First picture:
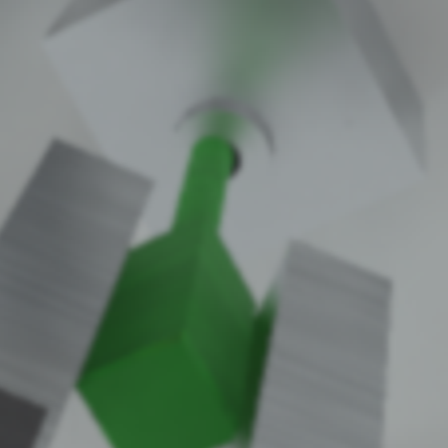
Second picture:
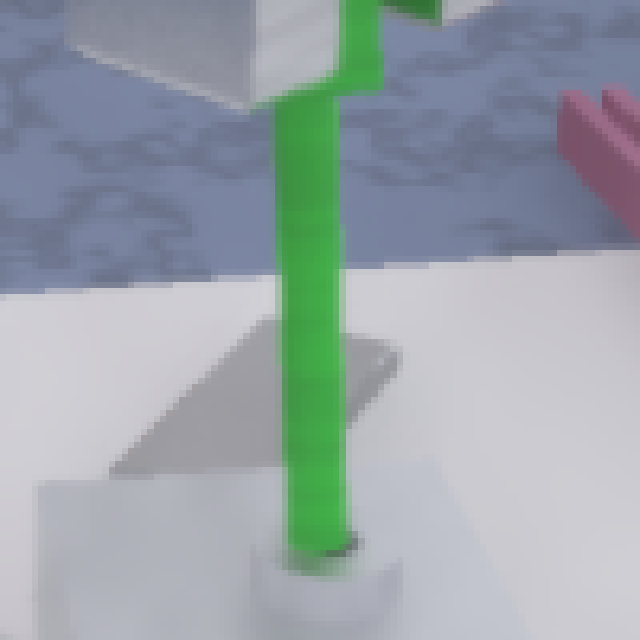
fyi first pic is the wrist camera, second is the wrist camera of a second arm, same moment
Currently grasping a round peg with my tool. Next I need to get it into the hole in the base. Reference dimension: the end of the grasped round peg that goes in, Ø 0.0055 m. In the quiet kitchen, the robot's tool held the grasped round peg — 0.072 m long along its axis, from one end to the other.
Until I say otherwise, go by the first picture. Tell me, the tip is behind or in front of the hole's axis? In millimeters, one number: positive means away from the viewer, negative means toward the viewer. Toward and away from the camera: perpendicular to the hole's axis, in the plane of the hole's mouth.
-0.4
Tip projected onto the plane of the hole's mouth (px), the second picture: (316, 543)
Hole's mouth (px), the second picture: (328, 539)
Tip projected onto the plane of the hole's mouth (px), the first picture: (211, 154)
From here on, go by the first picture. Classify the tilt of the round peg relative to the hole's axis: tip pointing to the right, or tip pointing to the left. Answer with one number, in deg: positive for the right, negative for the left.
-2
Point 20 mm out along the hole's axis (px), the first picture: (199, 225)
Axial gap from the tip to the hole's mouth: 0.4 mm
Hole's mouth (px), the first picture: (219, 160)
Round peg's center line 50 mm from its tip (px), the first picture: (179, 309)
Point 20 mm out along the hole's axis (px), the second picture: (337, 334)
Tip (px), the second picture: (317, 539)
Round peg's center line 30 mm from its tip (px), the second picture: (307, 214)
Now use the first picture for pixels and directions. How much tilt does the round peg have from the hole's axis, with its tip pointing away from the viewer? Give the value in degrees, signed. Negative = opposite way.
5
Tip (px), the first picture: (211, 155)
